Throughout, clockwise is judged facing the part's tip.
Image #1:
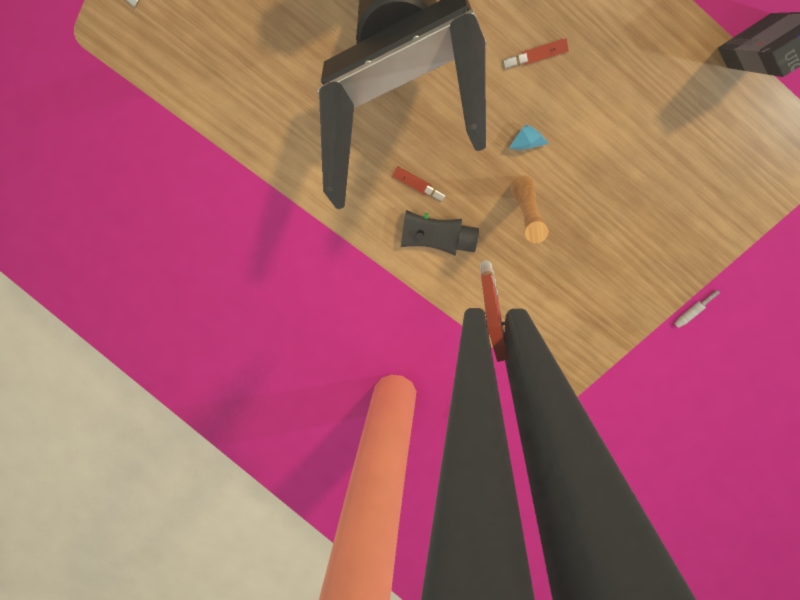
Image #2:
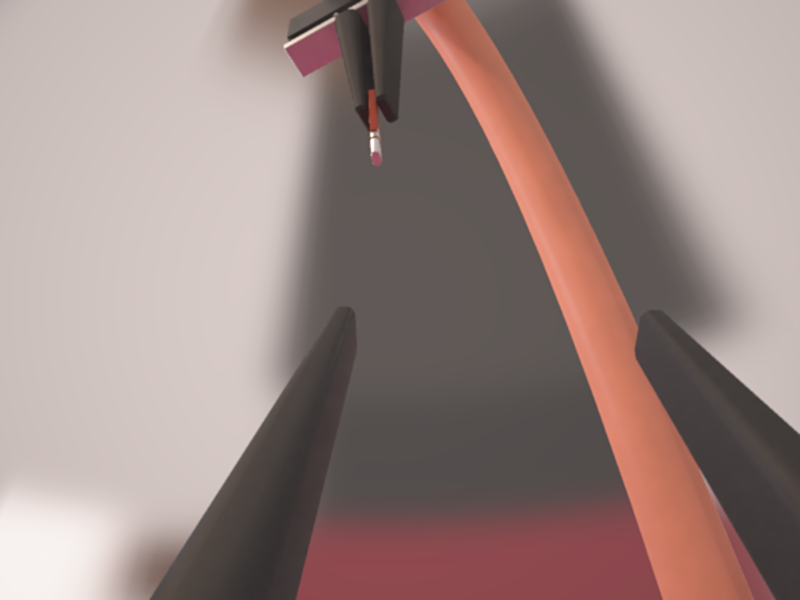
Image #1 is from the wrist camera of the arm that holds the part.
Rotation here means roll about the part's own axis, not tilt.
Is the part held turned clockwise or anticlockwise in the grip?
clockwise
